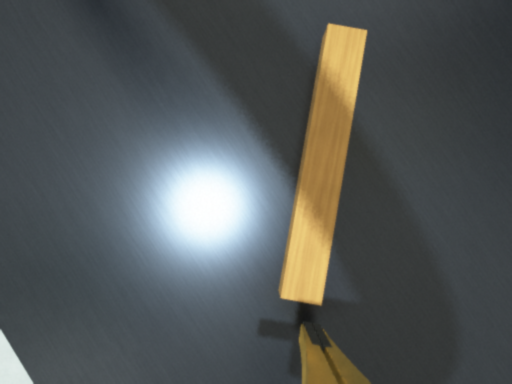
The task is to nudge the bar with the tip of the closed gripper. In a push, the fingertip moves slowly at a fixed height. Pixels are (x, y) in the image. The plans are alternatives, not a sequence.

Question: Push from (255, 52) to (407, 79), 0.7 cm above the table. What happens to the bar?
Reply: It slides, and turns clockwise by about 35° (seen from above).

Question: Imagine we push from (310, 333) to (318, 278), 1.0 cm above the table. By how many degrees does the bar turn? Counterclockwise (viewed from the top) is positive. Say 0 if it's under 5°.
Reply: 0

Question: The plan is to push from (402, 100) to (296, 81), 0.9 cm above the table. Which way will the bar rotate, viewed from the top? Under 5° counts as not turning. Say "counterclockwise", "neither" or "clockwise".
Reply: counterclockwise

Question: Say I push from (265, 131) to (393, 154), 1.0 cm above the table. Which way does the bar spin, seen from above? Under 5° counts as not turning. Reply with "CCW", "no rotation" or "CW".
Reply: CW

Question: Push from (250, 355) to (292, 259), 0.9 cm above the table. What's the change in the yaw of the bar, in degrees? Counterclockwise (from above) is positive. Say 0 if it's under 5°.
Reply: 0

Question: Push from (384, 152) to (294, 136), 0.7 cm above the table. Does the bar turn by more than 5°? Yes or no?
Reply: Yes
